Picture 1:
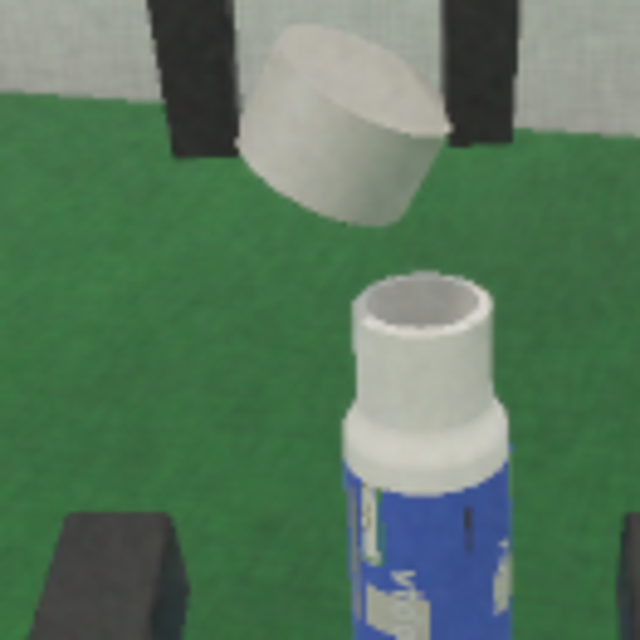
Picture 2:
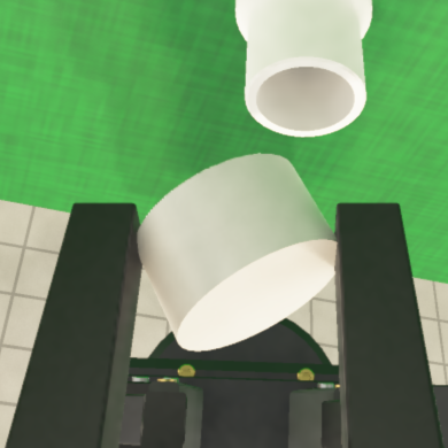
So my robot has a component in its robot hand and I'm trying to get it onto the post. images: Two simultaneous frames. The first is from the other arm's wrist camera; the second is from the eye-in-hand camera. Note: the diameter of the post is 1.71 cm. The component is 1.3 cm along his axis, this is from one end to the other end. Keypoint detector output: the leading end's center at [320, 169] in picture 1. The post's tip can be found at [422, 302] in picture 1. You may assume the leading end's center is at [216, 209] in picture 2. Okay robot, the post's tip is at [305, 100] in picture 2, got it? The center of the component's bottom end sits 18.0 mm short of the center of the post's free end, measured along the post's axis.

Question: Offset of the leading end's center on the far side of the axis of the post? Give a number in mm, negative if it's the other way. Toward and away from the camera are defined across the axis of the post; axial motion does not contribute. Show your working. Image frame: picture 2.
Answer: Picture 2: leading end at [216, 209], post at [305, 100]
Picture 1: leading end at [320, 169], post at [422, 302]
Let g be the gap along the axis, d the offset away from picture 2's camera, and s the offset to the right in picture 2
s ≈ -11.6 mm
In picture 2 it looks 13.5 mm out along the axis: 0.76 g + 0.65 d + 0.04 s = 13.5
In picture 1 it looks 15.9 mm out along the axis: 0.9 g - 0.44 d + 0.01 s = 15.9
Solving: g = 18.0 mm, d = 0.4 mm
Answer: 0.4

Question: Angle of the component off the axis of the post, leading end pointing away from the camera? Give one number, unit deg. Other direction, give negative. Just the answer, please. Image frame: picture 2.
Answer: -6

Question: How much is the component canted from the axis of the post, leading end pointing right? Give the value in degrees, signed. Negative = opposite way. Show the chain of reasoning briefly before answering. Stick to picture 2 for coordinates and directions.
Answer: Leading end at [216, 209]
10 mm back along its center line: [251, 275]
If it were straight, that would be at [211, 280]
The difference has a component of 39.8 px right
At about 8.37 px/mm, that's 39.8 / 8.37 = 4.8 mm
Its tail end leans asin(4.8 / 10) = 29° that way, so its leading end points left
Answer: -29

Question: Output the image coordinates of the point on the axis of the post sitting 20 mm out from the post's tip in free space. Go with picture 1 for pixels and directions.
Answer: [417, 149]

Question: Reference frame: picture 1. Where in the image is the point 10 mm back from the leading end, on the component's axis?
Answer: [357, 99]

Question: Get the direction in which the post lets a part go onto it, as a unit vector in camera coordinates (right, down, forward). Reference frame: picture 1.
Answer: [0.01, 0.92, 0.40]

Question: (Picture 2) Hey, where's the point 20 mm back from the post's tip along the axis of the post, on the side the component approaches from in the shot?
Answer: [307, 221]

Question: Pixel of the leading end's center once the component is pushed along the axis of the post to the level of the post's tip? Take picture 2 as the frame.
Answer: [223, 100]

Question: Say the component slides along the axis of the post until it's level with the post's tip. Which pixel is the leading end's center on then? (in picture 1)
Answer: [328, 307]
